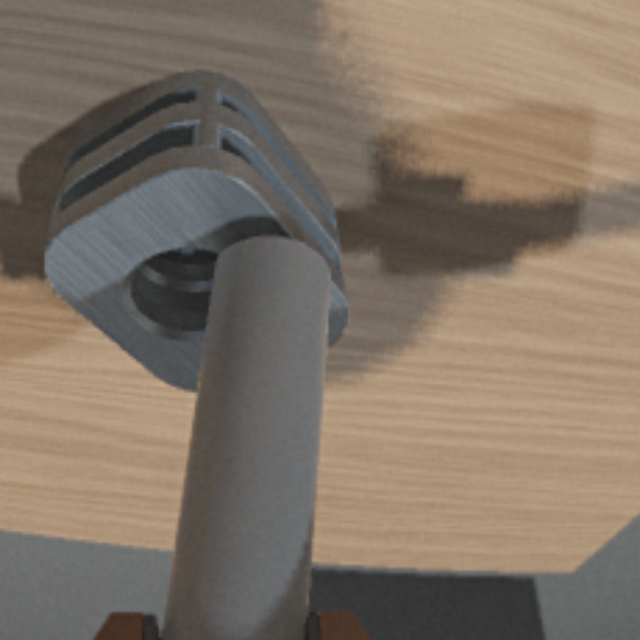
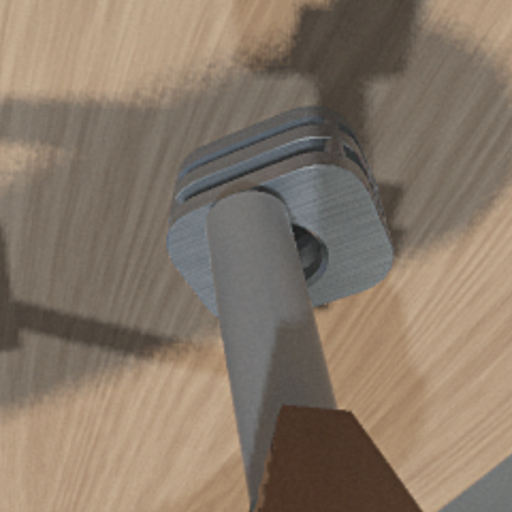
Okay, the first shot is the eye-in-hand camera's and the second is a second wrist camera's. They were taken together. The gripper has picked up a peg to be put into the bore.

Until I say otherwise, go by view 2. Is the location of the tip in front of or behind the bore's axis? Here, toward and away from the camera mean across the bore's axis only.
In front
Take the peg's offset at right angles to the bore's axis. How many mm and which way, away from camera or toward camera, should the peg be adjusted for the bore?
17.6 mm away from the camera.
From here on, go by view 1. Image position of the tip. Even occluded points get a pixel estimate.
[273, 263]
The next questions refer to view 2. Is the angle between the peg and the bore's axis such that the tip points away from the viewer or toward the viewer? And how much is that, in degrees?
8.5° toward
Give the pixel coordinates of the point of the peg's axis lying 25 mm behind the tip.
[261, 294]
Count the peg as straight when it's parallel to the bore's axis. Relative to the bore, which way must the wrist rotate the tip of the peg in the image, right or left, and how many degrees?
Right, 8.8 degrees
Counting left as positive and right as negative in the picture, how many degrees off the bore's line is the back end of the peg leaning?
-8.8°
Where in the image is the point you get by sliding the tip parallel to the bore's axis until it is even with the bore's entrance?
[244, 208]
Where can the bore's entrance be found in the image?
[280, 260]
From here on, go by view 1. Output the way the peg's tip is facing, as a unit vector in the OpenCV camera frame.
[0.12, -0.84, 0.54]
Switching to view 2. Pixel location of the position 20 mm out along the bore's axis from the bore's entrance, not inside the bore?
[282, 313]
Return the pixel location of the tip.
[244, 216]
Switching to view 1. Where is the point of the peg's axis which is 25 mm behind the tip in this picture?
[261, 387]
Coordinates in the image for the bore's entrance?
[189, 297]
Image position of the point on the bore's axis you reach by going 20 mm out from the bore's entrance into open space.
[186, 379]
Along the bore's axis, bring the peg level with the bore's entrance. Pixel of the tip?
[273, 251]
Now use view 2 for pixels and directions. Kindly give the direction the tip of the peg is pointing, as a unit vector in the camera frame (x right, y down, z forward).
[-0.16, -0.87, 0.46]
